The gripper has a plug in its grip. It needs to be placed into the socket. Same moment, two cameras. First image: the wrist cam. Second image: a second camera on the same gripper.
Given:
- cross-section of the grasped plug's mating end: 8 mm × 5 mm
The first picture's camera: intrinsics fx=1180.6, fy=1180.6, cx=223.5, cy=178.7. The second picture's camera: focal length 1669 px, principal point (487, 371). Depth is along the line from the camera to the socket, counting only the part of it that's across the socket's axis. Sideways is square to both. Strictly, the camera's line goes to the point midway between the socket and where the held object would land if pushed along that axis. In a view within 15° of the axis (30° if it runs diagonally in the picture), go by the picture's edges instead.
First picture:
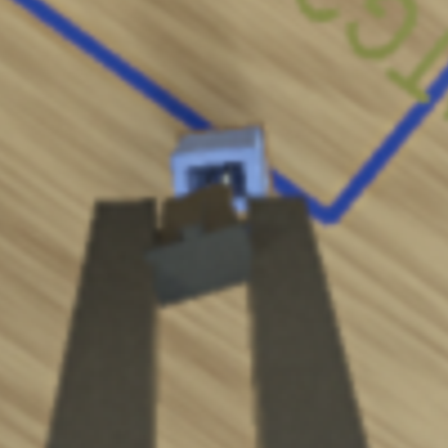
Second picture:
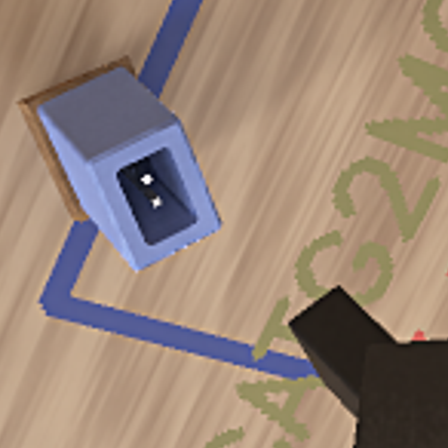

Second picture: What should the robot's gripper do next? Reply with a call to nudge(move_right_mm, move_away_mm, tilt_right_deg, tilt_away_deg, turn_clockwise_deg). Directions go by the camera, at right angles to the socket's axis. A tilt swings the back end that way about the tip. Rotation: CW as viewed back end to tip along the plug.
nudge(-2.5, -2.1, 0, -7, 9)
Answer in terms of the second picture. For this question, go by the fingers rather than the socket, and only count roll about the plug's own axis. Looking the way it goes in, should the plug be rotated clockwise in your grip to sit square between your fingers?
Yes
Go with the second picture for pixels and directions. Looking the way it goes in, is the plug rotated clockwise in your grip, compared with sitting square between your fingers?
No
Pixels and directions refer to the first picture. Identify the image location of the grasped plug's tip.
(200, 209)
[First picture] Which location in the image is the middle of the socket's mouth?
(216, 182)
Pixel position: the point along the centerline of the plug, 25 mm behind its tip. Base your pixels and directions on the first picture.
(201, 261)
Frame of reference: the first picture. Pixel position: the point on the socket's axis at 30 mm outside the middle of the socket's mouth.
(192, 239)
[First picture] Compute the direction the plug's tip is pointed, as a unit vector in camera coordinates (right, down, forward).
[-0.02, -0.16, 0.99]
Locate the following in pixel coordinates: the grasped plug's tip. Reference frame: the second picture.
(330, 334)
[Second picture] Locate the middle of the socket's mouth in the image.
(157, 197)
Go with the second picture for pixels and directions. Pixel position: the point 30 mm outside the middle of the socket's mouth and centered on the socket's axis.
(298, 347)
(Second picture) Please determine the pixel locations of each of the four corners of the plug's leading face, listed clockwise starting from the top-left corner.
(284, 320), (337, 281), (374, 347), (323, 385)
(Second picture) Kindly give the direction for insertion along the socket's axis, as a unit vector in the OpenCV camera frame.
[-0.50, -0.46, 0.74]
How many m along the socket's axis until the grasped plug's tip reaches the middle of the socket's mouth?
0.0288 m
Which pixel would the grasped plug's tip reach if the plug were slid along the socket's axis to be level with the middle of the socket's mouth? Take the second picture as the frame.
(193, 193)
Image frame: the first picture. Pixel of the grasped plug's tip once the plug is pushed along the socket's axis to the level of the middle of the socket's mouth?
(222, 159)
